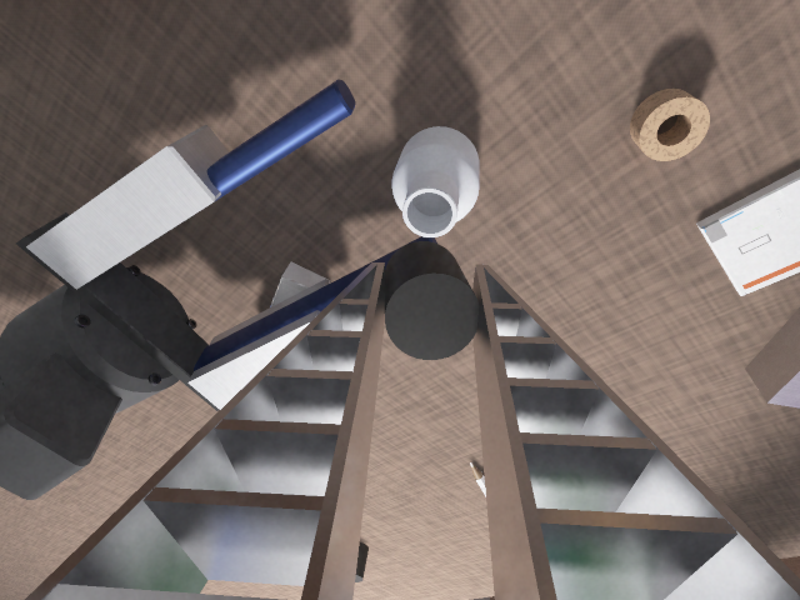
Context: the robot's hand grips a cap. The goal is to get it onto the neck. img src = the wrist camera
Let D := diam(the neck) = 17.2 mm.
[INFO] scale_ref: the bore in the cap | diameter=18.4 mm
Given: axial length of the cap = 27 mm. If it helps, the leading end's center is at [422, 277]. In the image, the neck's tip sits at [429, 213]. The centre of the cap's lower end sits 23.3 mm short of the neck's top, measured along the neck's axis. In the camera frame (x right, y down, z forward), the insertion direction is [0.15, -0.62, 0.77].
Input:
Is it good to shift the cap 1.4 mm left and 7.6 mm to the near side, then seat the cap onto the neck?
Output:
Not yet. Tilt the cap's tail end 8° left and 18° to the far side, pivoting on its leading end. Then make that move, and slide it straight on.
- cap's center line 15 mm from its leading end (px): [427, 298]
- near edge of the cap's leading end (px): [427, 241]
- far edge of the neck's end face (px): [425, 237]
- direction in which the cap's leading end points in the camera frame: [-0.04, -0.39, 0.92]
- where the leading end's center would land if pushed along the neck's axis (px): [429, 235]
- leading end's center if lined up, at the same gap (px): [421, 254]
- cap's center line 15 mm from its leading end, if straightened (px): [415, 312]
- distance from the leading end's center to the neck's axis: 7.8 mm
